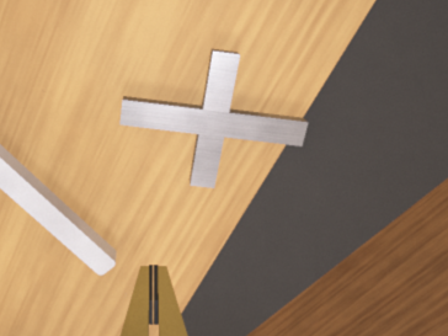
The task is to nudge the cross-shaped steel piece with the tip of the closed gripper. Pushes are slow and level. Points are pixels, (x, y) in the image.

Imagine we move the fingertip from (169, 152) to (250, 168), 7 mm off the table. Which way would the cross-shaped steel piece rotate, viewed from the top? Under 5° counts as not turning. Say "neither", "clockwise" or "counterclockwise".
counterclockwise
